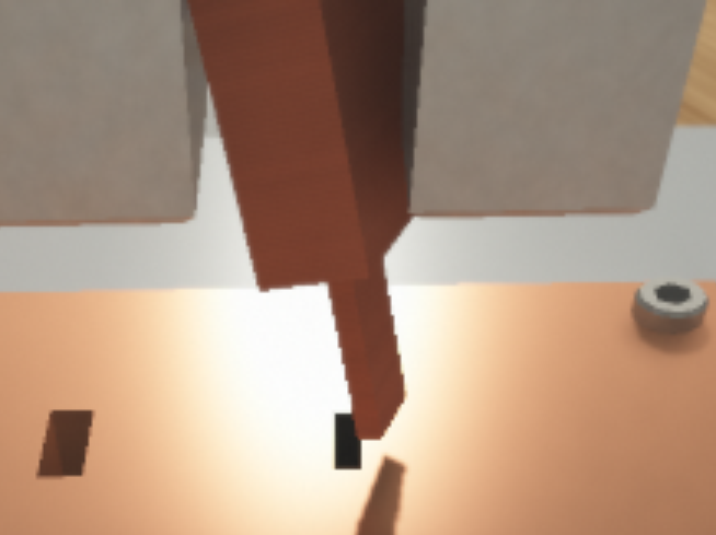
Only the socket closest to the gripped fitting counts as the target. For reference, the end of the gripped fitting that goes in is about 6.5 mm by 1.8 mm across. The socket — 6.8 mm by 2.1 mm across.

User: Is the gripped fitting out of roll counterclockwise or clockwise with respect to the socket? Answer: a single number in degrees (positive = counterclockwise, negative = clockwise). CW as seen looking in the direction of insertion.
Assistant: -18
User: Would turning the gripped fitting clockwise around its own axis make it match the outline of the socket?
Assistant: no
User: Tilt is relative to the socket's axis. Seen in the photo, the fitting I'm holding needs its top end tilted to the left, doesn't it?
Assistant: No
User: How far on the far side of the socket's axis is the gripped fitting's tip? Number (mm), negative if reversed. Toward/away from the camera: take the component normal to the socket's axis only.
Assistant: -0.9
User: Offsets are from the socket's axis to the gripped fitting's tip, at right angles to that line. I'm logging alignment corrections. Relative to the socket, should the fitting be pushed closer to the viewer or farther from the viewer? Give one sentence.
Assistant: It should be pushed farther from the viewer.
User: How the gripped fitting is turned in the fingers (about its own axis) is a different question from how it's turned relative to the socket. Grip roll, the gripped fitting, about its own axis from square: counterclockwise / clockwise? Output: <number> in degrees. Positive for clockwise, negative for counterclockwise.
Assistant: 19
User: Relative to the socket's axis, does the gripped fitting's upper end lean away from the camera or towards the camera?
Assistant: away
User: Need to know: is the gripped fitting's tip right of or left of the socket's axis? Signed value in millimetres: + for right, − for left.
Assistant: 2.6
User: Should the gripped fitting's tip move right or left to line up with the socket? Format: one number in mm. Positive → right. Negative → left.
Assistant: -2.6
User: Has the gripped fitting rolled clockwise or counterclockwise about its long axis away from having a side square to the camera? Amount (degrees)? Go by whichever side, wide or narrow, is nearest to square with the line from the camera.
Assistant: clockwise, 21°
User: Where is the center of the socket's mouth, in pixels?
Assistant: (346, 439)
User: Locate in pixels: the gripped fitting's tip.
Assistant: (383, 418)
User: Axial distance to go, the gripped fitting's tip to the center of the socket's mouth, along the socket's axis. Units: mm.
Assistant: 2.6 mm
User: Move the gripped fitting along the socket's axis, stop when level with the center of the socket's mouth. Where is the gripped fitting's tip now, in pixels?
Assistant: (381, 448)
